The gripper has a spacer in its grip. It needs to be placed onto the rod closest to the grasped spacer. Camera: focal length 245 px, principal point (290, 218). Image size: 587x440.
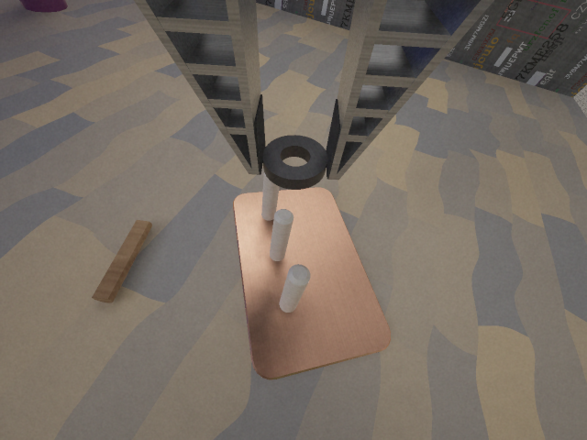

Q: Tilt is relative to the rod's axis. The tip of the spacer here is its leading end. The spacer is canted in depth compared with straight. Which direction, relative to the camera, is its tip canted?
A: Away from the camera

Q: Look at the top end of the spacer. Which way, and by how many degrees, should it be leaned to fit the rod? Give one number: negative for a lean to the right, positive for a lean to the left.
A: -5.1°

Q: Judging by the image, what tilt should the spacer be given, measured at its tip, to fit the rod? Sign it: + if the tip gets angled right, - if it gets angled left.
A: -5.1°

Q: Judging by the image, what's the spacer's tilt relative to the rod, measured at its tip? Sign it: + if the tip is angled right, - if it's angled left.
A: 5.1°
